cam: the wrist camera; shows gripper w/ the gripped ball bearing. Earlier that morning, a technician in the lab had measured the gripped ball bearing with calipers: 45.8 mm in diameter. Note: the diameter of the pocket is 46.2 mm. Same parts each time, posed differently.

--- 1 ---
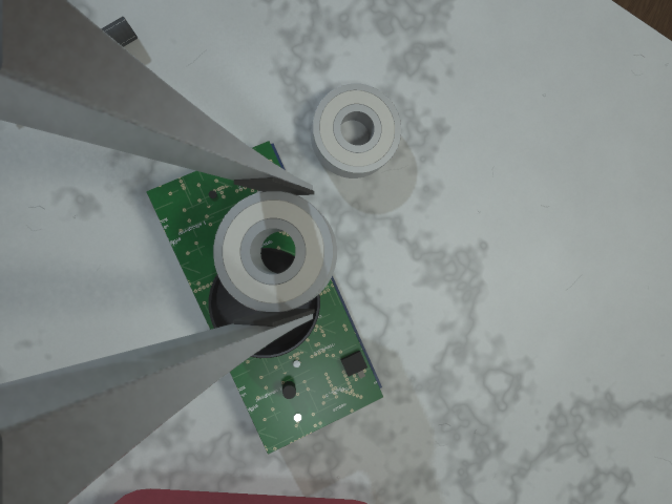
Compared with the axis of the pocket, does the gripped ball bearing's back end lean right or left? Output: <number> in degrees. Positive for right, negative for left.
-11.7
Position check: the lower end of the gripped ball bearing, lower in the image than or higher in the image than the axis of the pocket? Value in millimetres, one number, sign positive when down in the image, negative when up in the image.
-22.2
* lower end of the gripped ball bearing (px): [281, 252]
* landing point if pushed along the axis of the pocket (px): [281, 252]
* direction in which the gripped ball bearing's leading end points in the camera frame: [0.09, 0.03, 1.00]

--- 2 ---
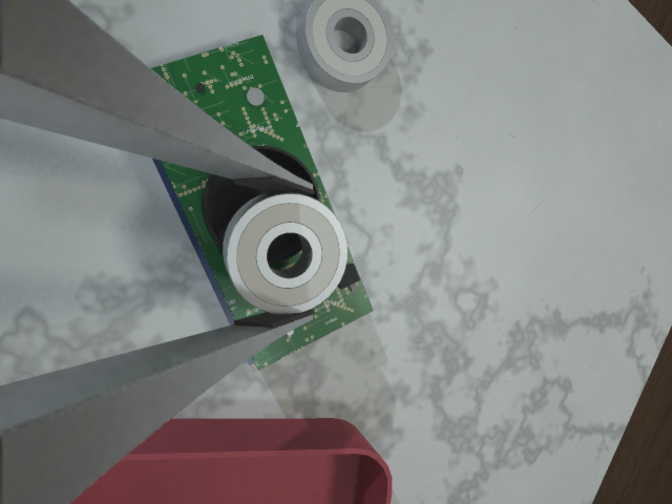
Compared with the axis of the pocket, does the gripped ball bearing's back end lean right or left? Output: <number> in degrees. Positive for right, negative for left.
0.4
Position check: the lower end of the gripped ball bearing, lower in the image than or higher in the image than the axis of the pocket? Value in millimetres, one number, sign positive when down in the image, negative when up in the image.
17.5
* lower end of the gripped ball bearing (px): [281, 248]
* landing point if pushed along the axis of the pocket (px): [278, 247]
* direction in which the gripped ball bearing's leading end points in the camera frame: [-0.32, -0.17, 0.93]

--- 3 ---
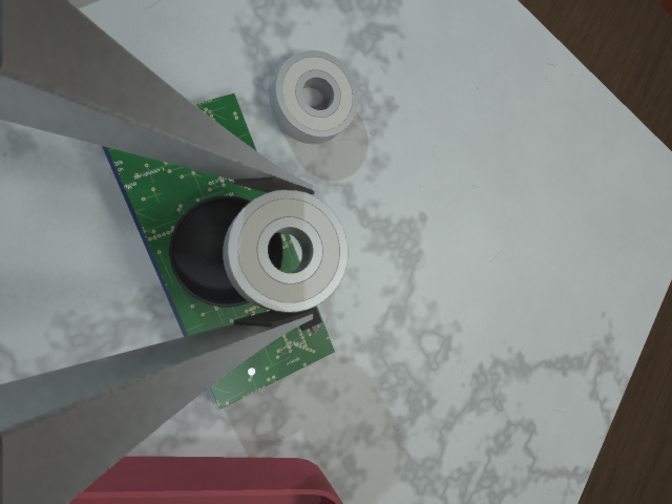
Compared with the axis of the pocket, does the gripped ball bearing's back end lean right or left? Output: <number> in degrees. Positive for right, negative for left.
0.8
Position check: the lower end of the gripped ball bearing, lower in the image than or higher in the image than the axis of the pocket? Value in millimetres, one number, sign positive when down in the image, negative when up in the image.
1.1
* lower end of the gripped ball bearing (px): [281, 253]
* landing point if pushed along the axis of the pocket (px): [270, 253]
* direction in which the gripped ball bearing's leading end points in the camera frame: [-0.34, 0.08, 0.94]

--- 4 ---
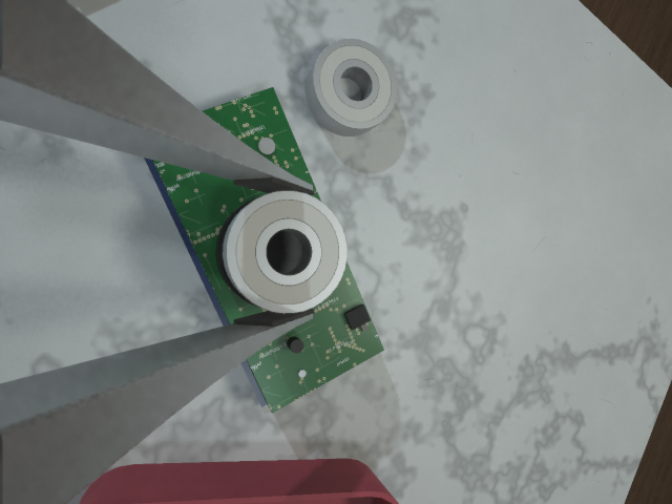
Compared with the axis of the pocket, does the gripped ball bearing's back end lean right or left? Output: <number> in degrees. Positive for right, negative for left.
-0.1
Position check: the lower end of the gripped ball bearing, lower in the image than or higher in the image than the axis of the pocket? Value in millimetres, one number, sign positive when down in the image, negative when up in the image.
0.0
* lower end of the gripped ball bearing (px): [281, 251]
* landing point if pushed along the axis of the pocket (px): [277, 251]
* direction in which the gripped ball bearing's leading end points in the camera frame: [-0.31, 0.00, 0.95]

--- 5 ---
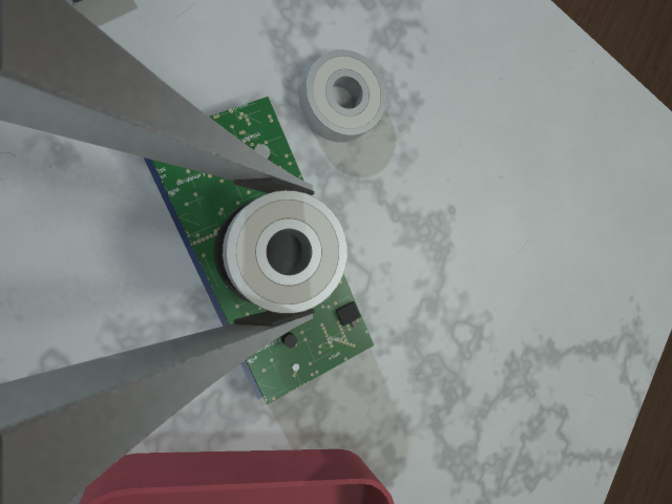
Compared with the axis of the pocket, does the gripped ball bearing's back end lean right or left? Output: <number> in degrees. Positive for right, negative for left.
0.0
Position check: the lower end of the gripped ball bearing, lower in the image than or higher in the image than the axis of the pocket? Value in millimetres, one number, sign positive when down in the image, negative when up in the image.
0.0
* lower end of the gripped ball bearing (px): [281, 252]
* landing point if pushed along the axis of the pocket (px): [271, 252]
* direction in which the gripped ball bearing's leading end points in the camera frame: [-0.31, 0.00, 0.95]

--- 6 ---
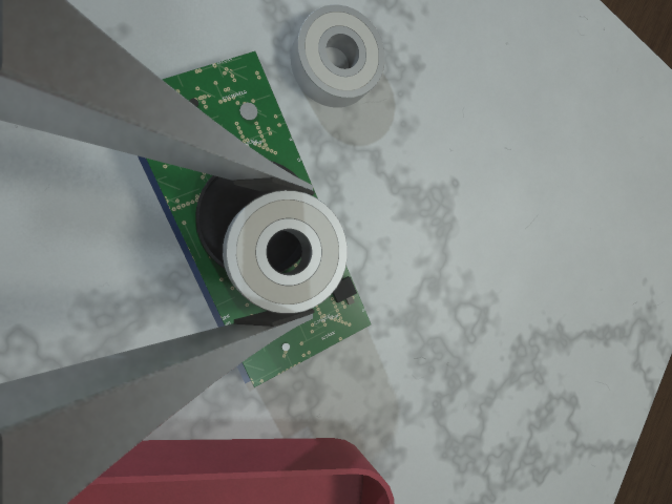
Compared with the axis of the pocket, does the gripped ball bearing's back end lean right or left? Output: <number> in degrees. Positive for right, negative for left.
0.0
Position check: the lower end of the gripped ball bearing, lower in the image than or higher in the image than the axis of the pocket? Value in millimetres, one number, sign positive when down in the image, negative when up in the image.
13.8
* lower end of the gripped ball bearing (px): [281, 252]
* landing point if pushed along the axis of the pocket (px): [278, 252]
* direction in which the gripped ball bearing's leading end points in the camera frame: [-0.31, 0.00, 0.95]

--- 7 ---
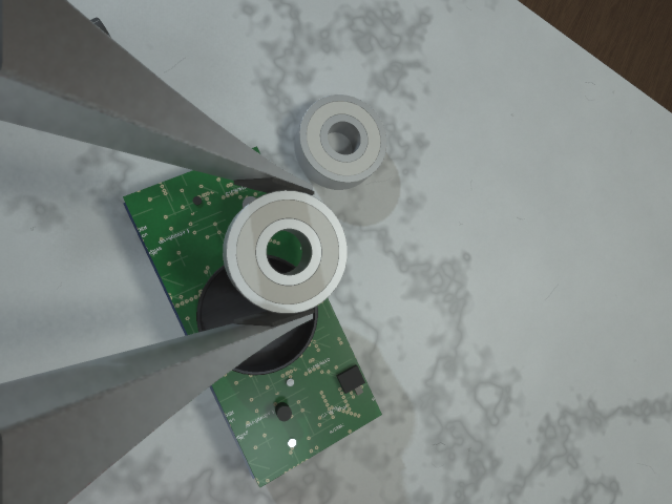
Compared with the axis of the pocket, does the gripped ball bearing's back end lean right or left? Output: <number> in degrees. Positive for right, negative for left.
4.0
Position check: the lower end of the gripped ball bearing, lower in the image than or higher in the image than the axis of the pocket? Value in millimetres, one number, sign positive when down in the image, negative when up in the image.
-24.8
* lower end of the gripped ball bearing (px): [281, 252]
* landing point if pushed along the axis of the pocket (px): [279, 253]
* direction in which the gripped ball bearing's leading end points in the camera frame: [-0.31, 0.00, 0.95]

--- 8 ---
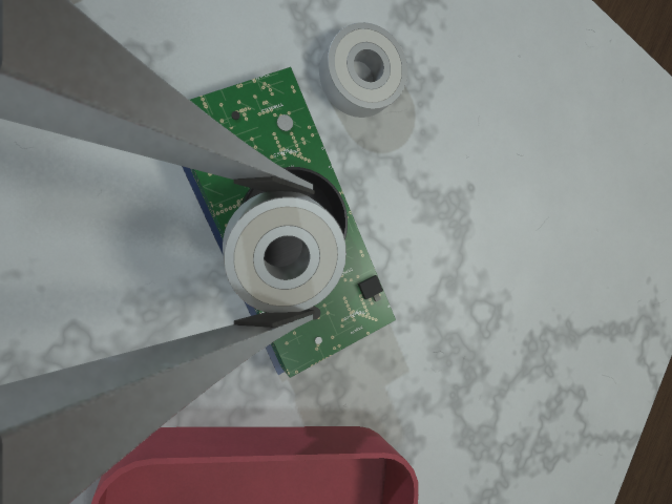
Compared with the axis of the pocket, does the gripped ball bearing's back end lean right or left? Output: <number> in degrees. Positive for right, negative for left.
-2.5
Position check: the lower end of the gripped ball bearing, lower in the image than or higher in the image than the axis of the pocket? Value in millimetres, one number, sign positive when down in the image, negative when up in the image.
11.3
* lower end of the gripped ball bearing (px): [281, 246]
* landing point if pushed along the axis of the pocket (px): [274, 246]
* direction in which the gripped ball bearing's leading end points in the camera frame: [-0.26, -0.29, 0.92]
